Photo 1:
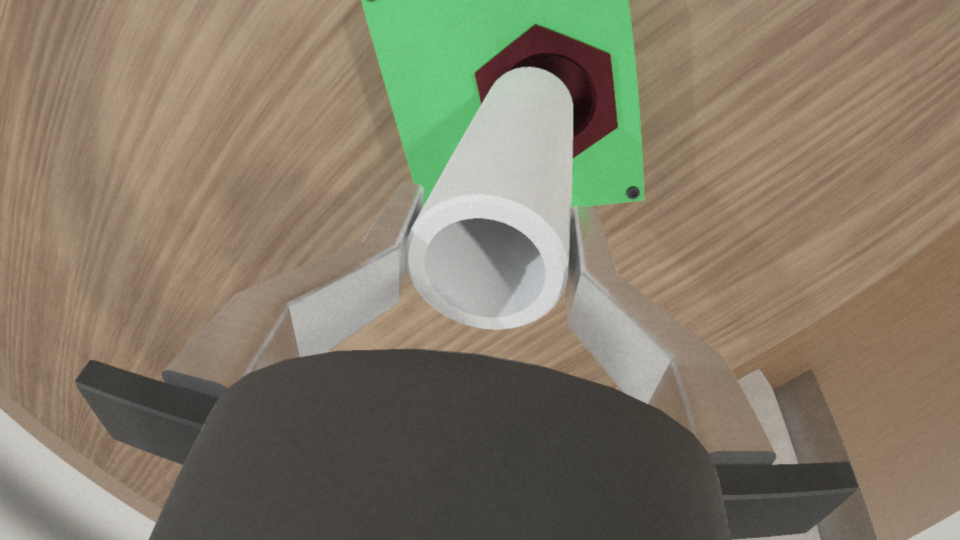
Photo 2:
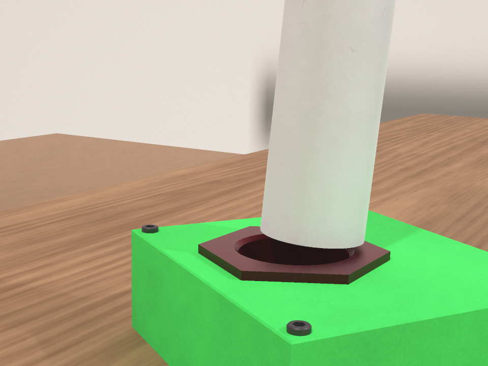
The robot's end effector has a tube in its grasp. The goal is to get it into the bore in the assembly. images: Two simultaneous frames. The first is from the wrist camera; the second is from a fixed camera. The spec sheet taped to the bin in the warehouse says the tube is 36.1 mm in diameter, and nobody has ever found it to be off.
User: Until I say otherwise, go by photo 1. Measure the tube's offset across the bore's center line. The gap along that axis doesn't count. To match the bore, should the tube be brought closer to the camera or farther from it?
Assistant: Closer
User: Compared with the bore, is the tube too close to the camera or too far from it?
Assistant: Too far
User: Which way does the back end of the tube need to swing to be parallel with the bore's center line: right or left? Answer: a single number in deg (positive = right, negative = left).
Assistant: +5
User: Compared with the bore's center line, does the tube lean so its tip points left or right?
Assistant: Right
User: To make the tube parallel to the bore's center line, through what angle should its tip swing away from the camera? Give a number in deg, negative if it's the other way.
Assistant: -1
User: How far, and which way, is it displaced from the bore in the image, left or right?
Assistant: 7.9 mm left
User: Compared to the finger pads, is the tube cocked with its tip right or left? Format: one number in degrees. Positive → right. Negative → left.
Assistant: +5
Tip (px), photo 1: [529, 108]
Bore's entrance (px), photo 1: [548, 99]
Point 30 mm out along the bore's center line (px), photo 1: [550, 123]
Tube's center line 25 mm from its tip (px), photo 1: [523, 129]
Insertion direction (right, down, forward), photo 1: [0.09, -0.60, 0.80]
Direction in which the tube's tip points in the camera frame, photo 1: [0.17, -0.59, 0.79]
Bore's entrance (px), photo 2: [293, 247]
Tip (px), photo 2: [311, 234]
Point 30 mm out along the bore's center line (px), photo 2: [297, 160]
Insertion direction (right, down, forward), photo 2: [-0.02, 0.98, 0.19]
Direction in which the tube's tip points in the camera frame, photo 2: [-0.10, 0.98, 0.17]
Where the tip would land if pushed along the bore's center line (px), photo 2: [311, 244]
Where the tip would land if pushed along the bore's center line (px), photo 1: [529, 106]
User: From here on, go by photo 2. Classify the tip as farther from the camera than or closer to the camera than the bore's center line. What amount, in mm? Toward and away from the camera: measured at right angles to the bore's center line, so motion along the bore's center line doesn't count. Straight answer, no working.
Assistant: 5.9 mm farther
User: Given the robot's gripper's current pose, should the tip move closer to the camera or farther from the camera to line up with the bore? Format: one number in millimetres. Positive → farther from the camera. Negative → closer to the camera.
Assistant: -5.9
